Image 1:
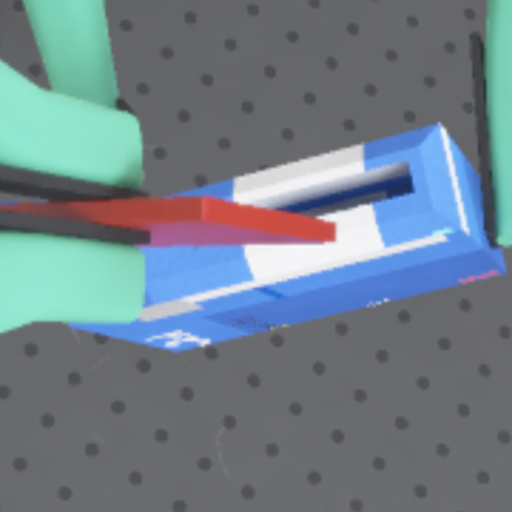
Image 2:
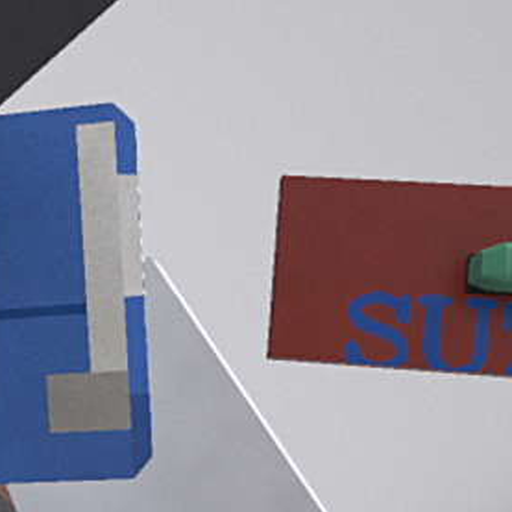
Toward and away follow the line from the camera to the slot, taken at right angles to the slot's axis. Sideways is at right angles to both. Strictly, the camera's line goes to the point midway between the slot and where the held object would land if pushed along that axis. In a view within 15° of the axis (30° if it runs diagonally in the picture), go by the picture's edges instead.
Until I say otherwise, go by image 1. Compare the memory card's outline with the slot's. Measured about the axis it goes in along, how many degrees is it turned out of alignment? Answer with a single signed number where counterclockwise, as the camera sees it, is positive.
-14 degrees

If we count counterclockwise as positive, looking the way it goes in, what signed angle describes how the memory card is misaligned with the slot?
-14°

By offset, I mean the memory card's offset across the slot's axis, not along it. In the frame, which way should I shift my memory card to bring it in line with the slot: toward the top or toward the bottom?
top

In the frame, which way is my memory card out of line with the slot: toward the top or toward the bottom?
bottom

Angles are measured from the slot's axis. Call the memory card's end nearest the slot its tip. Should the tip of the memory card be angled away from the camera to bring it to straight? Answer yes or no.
yes

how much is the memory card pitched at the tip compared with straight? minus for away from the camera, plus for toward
+4°

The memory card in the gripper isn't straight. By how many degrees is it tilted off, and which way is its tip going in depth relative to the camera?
4°, tip toward the camera

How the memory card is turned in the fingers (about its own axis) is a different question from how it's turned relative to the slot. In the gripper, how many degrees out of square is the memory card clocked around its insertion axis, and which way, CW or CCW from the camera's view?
2° CW

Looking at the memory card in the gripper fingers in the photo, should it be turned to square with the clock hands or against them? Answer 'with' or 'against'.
against

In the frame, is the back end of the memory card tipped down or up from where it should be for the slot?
down

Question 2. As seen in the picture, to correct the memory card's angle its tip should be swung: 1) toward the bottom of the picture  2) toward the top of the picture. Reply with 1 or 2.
1

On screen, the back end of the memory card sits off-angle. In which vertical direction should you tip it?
Up
